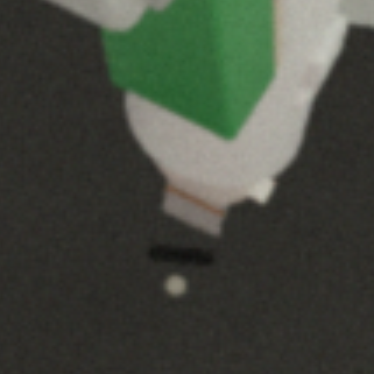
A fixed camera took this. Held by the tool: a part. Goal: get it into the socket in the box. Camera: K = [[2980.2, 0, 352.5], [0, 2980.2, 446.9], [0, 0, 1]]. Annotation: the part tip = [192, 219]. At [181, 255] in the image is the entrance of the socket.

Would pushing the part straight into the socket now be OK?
Not yet. Tilt the part's rear end 8.7° to the left and 2.1° away from the viewer, pivoting on its tip. Roll it 17.5° anticlockwise, as seen from its rear end. Move the part 1.7 mm to the left. Then slide it straight in.

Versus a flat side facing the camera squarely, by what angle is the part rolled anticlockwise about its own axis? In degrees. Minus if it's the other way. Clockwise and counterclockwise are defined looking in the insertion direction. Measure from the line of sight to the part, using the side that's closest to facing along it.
-15.0

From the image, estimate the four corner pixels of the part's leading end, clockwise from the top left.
[166, 202], [221, 228], [217, 236], [162, 210]

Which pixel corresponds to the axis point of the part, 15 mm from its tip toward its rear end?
[206, 153]

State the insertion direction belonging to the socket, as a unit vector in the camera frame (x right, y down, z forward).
[0.01, 0.38, 0.92]

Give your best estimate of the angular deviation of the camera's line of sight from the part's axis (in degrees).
26.5°

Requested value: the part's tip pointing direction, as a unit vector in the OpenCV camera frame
[-0.14, 0.37, 0.92]

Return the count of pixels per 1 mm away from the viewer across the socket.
8.4

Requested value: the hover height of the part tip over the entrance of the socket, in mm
7.0 mm

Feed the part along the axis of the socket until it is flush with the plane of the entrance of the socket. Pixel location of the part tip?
[196, 249]

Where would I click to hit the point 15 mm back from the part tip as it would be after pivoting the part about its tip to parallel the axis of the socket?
[182, 151]
